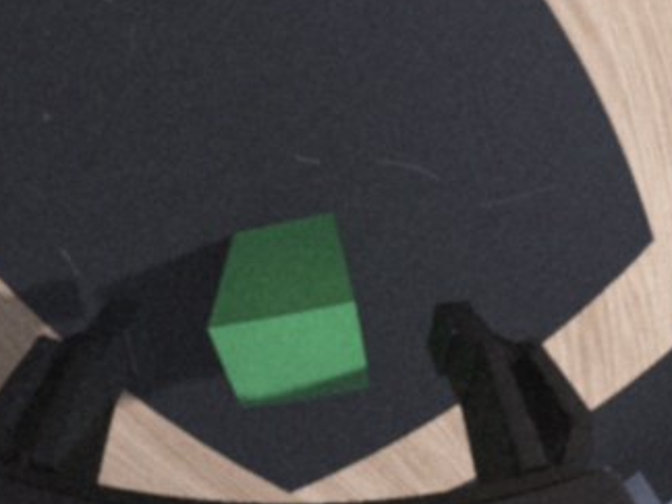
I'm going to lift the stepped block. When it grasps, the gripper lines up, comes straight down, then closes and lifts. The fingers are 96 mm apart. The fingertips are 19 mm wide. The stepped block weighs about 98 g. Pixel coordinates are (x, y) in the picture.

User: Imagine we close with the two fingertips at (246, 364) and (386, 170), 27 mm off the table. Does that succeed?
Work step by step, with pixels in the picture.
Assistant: Way in: clear.
The fingers overlap it by 38 mm from their tips.
Width at the pads: 52 mm
Once gripped, the pads press on it head-on.
Weight: about 98 g
Center of mass: (297, 309), 8 mm horizontally from the middle of where it's gripped
The pads can hold that.
Answer: Yes.
